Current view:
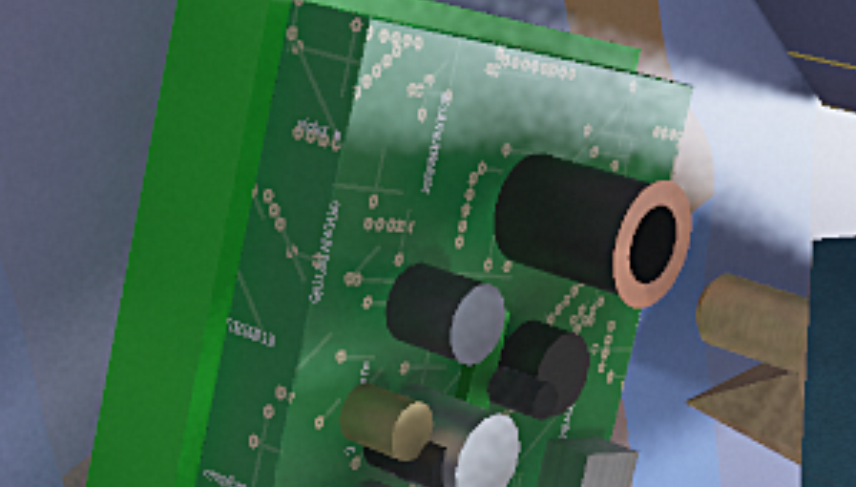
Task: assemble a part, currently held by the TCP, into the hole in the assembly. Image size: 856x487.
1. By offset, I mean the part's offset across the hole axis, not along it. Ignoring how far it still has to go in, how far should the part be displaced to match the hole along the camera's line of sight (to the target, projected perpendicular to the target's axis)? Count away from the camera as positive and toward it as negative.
-2 mm
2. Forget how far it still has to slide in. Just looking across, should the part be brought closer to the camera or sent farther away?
closer
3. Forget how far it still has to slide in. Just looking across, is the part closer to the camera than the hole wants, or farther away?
farther away
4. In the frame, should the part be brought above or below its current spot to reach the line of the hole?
Above
